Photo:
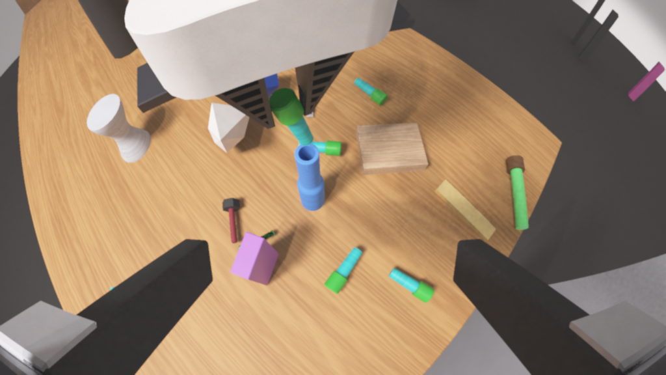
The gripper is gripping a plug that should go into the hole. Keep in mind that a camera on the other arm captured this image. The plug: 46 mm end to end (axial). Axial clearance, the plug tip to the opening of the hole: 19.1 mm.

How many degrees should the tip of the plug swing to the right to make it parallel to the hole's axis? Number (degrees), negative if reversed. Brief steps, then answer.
Tip at (306,139)
30 mm back along its center line: (290,114)
If it were straight, that would be at (303,112)
The difference has a component of 12.8 px to the left
At about 1.71 px/mm, that's 12.8 / 1.71 = 7.5 mm
Its upper end leans asin(7.5 / 30) = 14° that way, so its tip points to the right
Answer: -14
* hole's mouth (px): (306,153)
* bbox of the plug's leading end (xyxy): [299, 132, 313, 145]
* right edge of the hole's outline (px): (315,152)
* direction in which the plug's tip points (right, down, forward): [0.23, 0.36, 0.91]
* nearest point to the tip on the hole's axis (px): (305,139)
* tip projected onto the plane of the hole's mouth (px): (308,153)
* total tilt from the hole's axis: 14°
